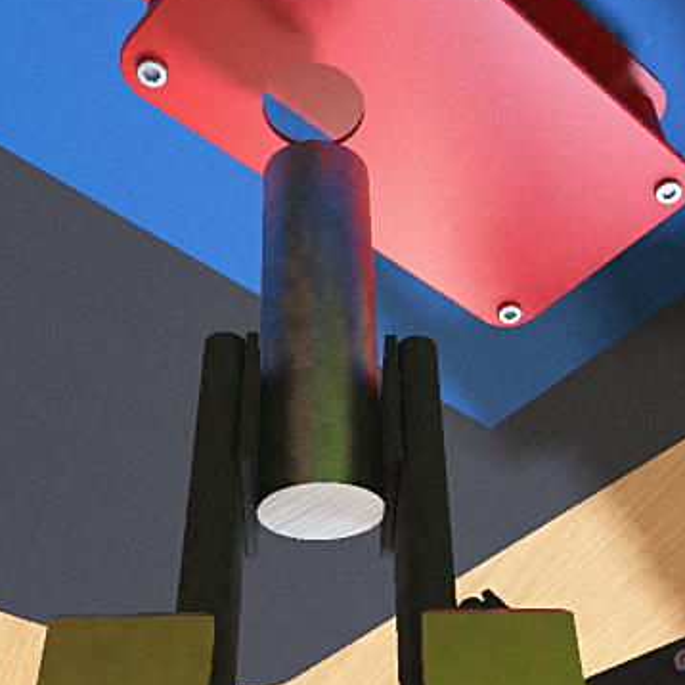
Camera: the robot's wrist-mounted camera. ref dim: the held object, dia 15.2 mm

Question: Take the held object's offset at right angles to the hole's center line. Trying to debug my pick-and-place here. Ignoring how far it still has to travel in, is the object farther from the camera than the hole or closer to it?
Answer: Closer
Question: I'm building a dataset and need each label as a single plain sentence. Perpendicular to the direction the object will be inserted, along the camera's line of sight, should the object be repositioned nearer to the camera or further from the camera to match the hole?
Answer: It should be repositioned further from the camera.
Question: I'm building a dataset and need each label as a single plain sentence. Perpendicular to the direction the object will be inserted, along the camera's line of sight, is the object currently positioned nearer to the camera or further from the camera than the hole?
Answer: It is positioned nearer to the camera.
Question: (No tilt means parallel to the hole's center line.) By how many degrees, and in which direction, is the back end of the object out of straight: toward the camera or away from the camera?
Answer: 9.2°, away from the camera
